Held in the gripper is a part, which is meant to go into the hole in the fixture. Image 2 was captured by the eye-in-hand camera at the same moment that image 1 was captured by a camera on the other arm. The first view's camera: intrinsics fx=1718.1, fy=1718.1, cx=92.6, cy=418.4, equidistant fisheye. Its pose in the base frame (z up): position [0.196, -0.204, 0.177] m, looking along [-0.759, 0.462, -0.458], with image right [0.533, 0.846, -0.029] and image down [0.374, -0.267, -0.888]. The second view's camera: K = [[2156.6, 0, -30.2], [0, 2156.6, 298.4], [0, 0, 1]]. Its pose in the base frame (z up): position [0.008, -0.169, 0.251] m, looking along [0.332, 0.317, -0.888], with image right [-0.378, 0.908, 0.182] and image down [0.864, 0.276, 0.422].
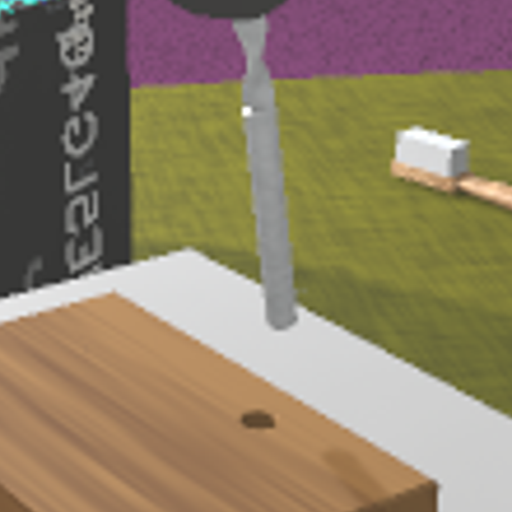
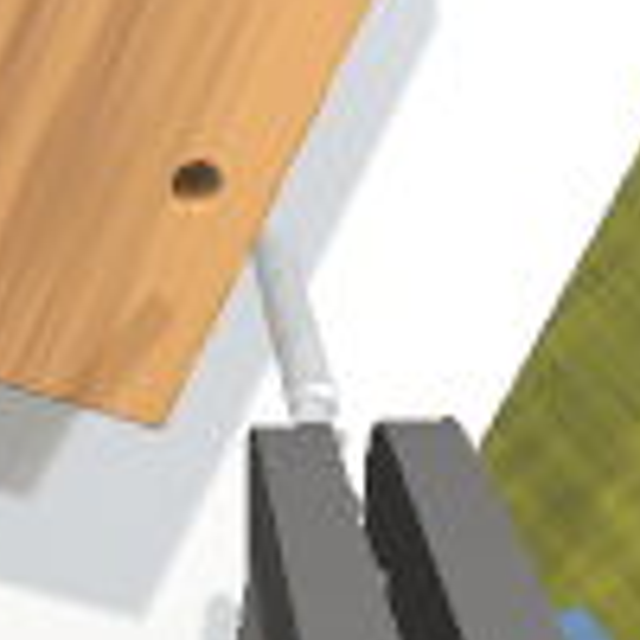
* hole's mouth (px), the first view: (259, 419)
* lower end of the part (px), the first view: (282, 323)
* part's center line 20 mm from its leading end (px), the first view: (266, 172)
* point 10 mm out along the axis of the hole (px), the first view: (260, 342)
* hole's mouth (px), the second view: (196, 186)
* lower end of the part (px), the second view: (271, 247)
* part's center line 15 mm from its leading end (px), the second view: (292, 326)
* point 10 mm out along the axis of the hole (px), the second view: (230, 232)
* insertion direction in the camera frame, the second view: [-0.18, -0.42, 0.89]
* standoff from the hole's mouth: 11.4 mm
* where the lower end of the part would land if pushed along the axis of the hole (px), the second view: (231, 194)
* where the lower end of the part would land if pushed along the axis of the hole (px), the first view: (280, 411)
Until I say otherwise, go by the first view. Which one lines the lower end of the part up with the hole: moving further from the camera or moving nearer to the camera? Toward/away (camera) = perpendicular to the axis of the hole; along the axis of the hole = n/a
nearer
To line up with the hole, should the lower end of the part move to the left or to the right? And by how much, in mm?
2.4 mm left
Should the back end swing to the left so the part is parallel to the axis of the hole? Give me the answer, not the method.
no
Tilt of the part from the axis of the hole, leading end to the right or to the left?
right
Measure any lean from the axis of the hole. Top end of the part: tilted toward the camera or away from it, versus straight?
Toward
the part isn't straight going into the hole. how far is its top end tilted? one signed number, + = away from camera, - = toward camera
-10°
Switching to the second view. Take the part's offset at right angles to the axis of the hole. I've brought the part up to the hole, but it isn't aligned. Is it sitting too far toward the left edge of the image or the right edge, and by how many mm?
The right edge, 3.2 mm
